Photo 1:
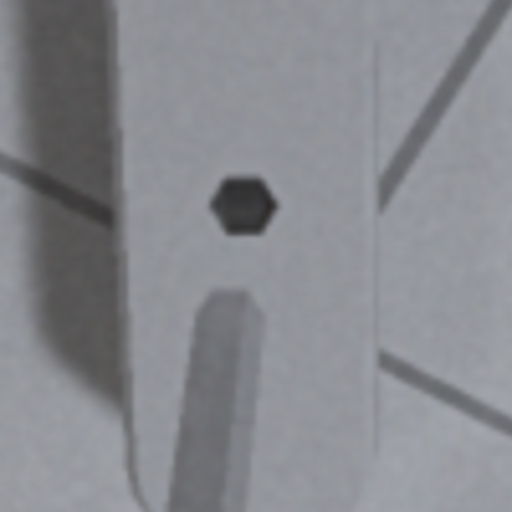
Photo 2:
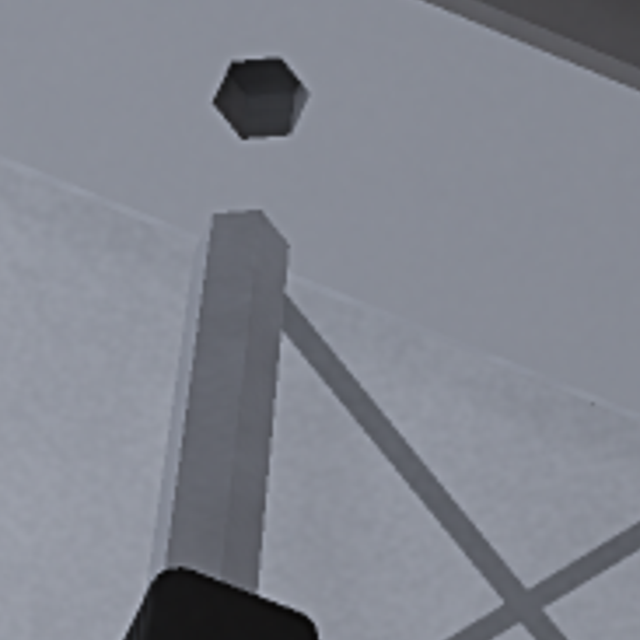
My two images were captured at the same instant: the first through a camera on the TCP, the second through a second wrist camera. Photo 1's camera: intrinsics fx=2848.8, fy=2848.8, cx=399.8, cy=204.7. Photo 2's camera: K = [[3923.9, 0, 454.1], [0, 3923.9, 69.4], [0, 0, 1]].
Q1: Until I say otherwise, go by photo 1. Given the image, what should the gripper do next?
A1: It's lined up and straight, so slide it straight in.
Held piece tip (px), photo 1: [230, 314]
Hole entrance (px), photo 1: [243, 205]
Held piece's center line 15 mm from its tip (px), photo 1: [218, 414]
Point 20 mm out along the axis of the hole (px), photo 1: [229, 319]
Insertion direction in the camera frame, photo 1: [0.00, -0.40, 0.92]
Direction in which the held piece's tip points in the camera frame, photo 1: [0.00, -0.40, 0.92]
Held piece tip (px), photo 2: [242, 246]
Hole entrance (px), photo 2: [261, 98]
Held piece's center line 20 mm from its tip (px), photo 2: [219, 435]
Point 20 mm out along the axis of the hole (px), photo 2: [243, 257]
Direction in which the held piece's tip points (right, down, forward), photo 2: [0.00, -0.40, 0.92]
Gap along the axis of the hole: 18.8 mm
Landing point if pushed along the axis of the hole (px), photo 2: [258, 97]
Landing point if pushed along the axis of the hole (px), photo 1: [243, 207]
